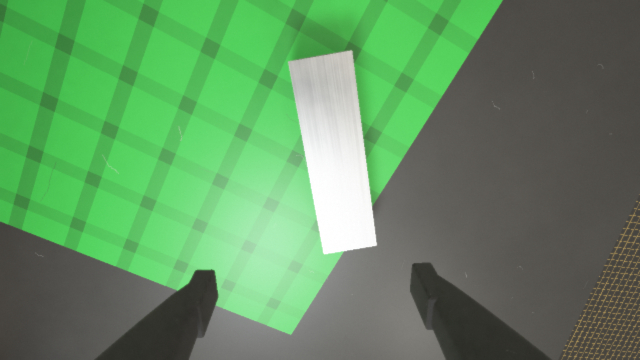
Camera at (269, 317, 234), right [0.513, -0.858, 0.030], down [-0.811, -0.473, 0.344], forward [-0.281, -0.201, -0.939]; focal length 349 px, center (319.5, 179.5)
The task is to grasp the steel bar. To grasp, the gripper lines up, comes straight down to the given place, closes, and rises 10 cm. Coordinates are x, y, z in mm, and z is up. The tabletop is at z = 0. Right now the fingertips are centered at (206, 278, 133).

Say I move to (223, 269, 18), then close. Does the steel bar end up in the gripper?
Yes.

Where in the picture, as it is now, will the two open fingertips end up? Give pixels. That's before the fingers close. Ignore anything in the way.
(284, 159) and (387, 156)

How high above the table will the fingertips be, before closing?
18 mm

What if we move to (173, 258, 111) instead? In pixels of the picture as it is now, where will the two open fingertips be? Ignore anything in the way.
(238, 325) and (388, 320)

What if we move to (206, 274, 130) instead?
(228, 282) and (416, 276)

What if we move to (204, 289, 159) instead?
(153, 331) and (399, 322)

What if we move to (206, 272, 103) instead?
(247, 244) and (402, 240)

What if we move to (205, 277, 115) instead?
(229, 258) and (398, 253)

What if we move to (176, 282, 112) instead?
(190, 301) and (349, 295)

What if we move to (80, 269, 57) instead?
(175, 356) and (278, 352)

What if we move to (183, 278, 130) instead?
(191, 323) and (371, 316)
